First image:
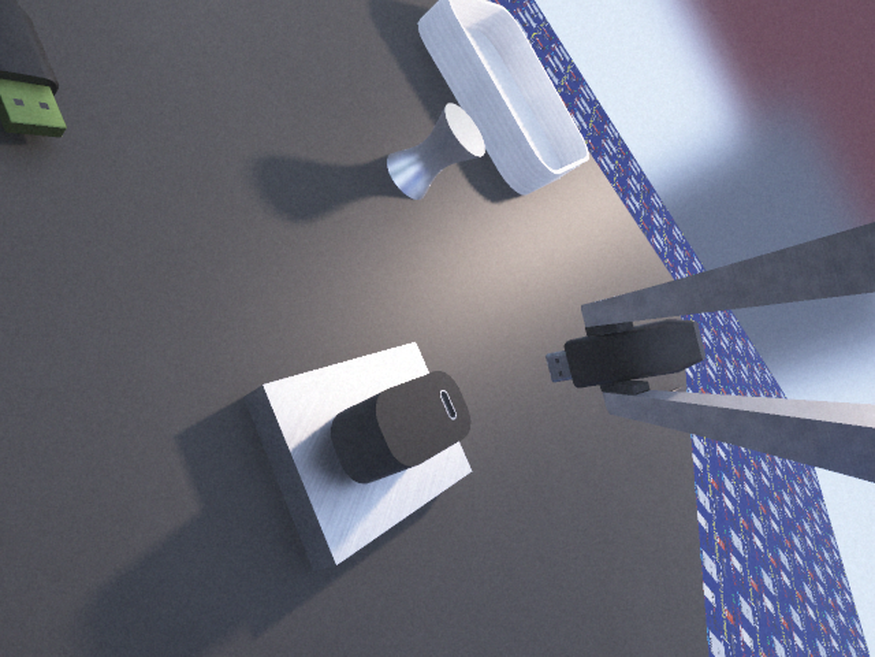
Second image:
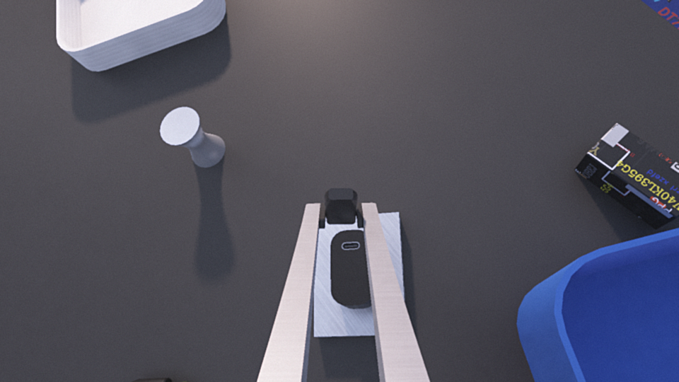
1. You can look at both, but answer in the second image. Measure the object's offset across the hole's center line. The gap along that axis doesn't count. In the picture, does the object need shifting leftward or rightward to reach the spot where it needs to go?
It needs shifting leftward.
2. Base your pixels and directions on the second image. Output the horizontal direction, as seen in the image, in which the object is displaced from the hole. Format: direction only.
right
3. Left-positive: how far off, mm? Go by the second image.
-2 mm
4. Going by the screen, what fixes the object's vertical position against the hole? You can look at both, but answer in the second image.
Bring it lower
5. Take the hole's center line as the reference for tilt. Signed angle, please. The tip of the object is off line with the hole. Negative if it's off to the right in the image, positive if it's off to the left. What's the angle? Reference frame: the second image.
11°
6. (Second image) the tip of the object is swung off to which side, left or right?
left
